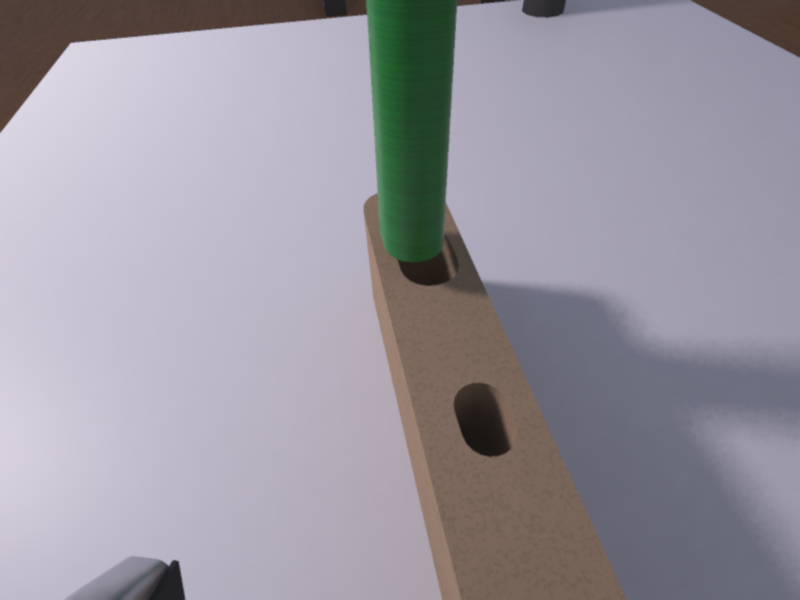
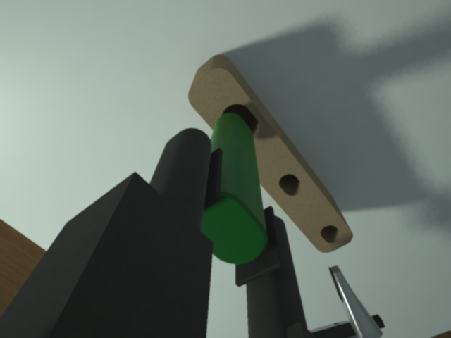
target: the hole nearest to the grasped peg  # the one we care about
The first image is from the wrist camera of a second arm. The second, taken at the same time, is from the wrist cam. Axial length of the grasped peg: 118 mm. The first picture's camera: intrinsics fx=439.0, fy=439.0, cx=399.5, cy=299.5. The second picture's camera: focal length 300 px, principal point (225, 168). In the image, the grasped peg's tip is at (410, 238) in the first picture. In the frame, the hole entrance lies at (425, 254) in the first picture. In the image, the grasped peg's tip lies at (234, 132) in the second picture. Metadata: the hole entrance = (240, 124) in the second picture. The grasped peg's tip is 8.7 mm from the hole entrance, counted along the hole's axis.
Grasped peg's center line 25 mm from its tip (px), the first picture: (410, 172)
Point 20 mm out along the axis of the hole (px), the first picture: (426, 211)
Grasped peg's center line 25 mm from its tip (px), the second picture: (233, 143)
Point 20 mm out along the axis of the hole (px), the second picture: (242, 135)
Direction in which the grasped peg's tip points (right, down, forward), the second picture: [0.05, -0.38, 0.92]
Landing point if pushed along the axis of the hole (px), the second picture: (234, 127)
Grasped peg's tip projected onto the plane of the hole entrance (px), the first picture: (410, 256)

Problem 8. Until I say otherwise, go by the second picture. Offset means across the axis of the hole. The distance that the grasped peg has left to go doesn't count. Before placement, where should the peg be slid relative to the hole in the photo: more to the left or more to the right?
It should be slid more to the right.

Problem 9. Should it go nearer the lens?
Yes

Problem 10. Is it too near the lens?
No

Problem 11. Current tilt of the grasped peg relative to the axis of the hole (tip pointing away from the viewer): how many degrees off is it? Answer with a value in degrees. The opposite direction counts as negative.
7

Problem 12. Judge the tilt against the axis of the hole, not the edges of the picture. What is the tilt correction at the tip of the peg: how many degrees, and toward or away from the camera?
7° toward the camera

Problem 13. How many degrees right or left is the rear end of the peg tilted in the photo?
2° left.

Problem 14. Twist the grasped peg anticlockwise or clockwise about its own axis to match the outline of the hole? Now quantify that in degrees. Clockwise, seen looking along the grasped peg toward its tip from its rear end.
0°
